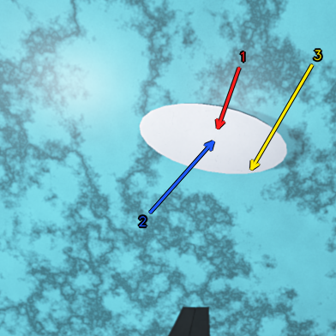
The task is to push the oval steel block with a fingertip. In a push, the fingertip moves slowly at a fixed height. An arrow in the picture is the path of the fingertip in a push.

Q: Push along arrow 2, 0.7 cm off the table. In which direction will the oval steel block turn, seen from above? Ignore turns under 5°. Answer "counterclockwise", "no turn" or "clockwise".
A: no turn
